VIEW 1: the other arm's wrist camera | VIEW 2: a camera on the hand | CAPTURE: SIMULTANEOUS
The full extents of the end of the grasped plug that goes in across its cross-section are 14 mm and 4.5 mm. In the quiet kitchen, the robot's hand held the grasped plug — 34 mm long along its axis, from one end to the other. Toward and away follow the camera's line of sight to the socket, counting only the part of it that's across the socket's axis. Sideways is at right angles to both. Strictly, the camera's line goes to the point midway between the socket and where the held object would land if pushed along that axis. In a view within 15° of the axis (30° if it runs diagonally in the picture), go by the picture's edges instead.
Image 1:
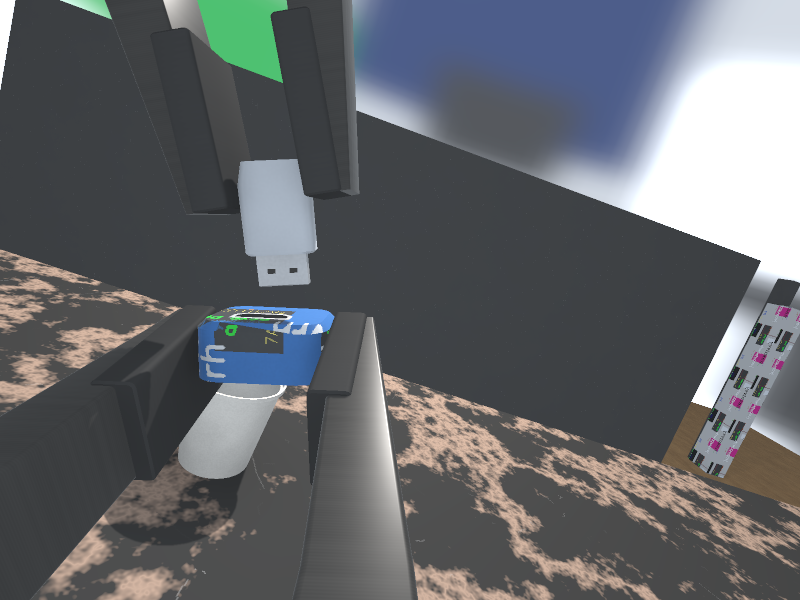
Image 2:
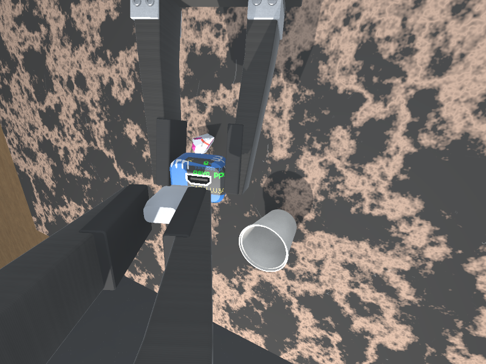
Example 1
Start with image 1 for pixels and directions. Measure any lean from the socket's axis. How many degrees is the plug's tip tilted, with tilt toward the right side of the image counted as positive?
6.0°

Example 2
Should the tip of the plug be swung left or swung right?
It should be swung left.

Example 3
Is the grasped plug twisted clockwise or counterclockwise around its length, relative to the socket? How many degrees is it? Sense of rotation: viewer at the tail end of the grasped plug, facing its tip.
counterclockwise, 1.3°

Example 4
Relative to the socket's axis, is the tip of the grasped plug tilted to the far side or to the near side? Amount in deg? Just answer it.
far side, 2.1°

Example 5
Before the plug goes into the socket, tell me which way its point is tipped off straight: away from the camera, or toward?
Away
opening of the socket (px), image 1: (262, 316)
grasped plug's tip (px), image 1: (286, 284)
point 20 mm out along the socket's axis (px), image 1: (262, 245)
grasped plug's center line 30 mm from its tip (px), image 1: (274, 176)
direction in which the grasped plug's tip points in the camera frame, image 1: [0.04, 0.97, 0.22]
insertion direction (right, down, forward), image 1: [-0.05, 0.99, 0.16]
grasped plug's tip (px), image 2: (183, 188)
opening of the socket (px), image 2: (198, 179)
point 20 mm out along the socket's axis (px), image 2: (185, 194)
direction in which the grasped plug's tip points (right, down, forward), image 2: [0.11, -0.35, 0.93]
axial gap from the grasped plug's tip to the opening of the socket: 9.1 mm
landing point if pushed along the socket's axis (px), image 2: (189, 182)
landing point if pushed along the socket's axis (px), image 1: (285, 315)

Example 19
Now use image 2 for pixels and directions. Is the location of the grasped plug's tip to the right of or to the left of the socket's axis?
left

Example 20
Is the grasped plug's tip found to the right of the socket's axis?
no

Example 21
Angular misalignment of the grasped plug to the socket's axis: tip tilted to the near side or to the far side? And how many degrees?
far side, 6.1°

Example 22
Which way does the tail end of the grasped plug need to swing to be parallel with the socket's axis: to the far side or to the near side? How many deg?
far side, 6.1°
